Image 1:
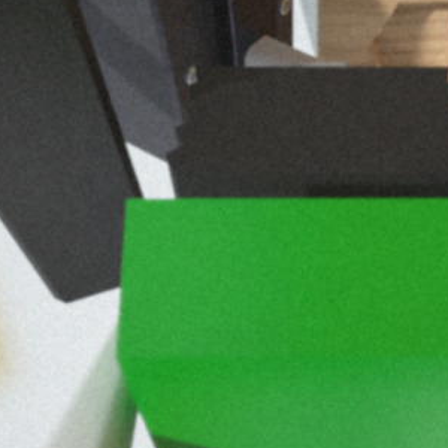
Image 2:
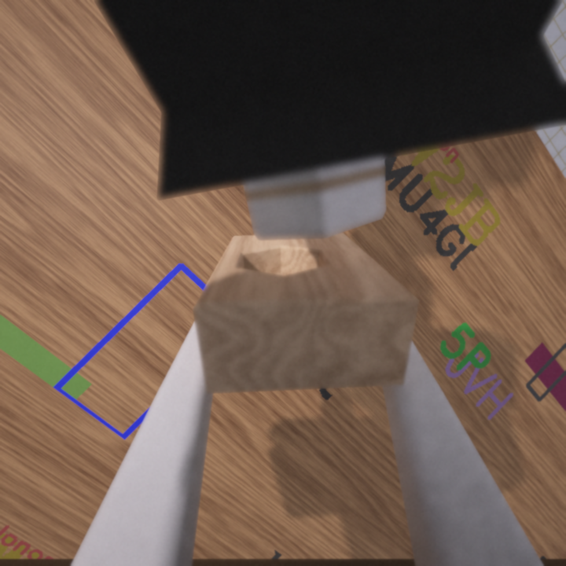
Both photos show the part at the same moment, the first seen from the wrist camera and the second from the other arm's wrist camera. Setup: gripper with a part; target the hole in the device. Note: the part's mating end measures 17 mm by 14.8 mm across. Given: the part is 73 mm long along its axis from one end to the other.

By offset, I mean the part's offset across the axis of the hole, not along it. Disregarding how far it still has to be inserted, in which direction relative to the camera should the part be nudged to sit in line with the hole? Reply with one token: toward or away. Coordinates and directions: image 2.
away
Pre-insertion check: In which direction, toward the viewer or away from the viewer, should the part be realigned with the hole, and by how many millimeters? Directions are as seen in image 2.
Away from the viewer, 19.8 mm
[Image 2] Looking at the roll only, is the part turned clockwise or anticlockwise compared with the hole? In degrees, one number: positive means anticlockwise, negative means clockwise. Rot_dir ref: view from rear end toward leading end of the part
-1
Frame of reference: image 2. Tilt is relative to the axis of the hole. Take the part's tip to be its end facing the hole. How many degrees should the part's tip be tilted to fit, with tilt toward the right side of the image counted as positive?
-8°
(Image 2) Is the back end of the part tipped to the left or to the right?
left
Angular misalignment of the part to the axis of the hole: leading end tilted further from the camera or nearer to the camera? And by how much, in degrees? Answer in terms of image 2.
Further, 1°
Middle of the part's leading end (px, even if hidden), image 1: [321, 97]
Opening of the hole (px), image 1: [419, 47]
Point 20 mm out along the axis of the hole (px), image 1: [433, 108]
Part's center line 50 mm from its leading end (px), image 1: [329, 274]
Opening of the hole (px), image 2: [282, 257]
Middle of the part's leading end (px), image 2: [315, 222]
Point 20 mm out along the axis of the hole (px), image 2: [279, 152]
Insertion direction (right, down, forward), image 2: [0.02, 0.93, 0.38]
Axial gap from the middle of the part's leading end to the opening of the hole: 10.8 mm
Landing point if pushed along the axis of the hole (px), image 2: [313, 299]
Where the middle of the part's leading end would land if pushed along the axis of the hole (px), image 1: [320, 66]
